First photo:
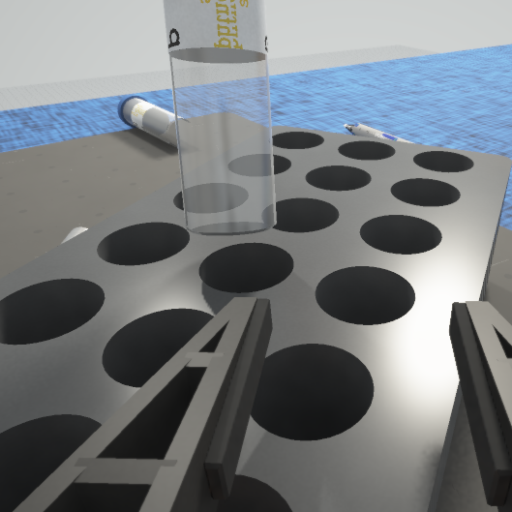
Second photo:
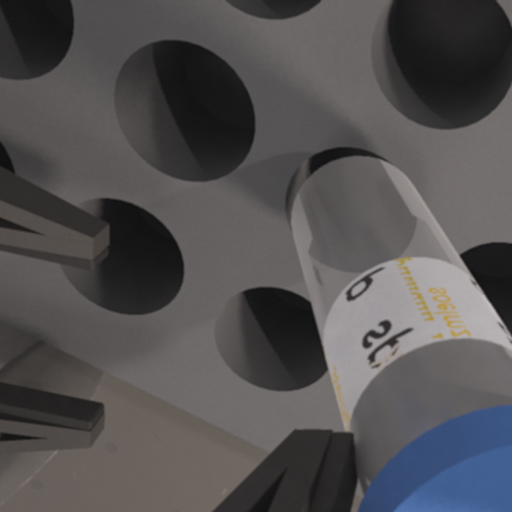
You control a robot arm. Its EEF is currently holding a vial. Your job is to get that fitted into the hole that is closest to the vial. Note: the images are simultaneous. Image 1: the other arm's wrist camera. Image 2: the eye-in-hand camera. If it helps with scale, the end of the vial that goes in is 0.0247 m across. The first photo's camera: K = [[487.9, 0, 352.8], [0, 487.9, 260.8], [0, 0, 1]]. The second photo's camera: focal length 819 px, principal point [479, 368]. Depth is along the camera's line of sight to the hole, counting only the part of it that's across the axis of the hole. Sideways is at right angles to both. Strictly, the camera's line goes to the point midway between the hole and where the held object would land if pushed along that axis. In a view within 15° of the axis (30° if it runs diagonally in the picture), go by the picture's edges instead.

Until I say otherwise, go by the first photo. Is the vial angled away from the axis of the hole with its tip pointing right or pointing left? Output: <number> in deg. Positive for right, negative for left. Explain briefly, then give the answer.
Tip at [232, 228]
50 mm back along its center line: [217, 35]
If it were straight, that would be at [208, 33]
The difference has a component of 8.8 px right
At about 4.28 px/mm, that's 8.8 / 4.28 = 2.1 mm
Its rear end leans asin(2.1 / 50) = 2° that way, so its tip points left
So: -2
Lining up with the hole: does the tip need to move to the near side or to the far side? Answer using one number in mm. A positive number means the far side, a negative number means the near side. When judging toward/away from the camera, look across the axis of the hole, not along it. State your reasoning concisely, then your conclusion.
The first photo: tip at [232, 228], hole at [247, 265]
The second photo: tip at [357, 218], hole at [351, 212]
Let g be the gap along the axis, d the offset away from the first photo's camera, and s the offset to the right in the first photo
s ≈ -2.9 mm
In the first photo it looks 10.9 mm out along the axis: 0.85 g + 0.53 d + 0.01 s = 10.9
In the second photo it looks 1.4 mm across the axis (right is positive): 0.88 d + 0.47 s = 1.4
Solving: g = 10.9 mm, d = 3.1 mm
So: -3.1
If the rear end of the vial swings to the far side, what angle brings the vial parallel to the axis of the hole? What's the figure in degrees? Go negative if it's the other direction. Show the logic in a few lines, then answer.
If it were straight, the vial would be seen about 62° from end-on
It's seen about 80° from end-on
Its rear end leans 80 - 62 = 18° to the far side, so its tip points to the near side
So: -18
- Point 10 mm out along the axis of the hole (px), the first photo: [243, 235]
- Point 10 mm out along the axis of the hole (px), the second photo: [343, 230]
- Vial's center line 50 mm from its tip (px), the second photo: [416, 352]
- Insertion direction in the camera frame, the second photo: [0.02, -0.52, 0.85]
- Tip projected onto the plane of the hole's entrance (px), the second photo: [365, 198]
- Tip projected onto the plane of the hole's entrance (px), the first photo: [236, 261]
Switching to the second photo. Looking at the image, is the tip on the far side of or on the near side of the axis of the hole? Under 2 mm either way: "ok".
Near side
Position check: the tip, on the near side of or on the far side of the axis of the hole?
Near side
